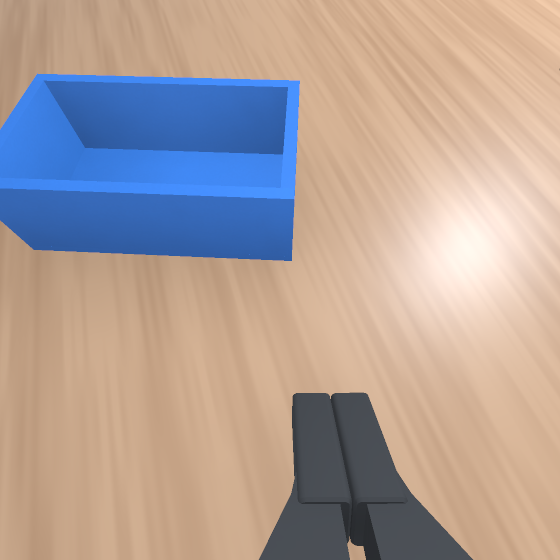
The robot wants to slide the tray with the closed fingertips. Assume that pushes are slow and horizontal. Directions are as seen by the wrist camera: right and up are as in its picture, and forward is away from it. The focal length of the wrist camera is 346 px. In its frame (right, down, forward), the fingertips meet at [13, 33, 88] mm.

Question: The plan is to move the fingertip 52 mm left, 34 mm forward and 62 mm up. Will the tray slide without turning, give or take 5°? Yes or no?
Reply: Yes

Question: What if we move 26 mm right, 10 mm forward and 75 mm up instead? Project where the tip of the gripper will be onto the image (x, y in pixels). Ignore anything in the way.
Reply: [417, 134]

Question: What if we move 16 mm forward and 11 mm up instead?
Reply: [322, 354]
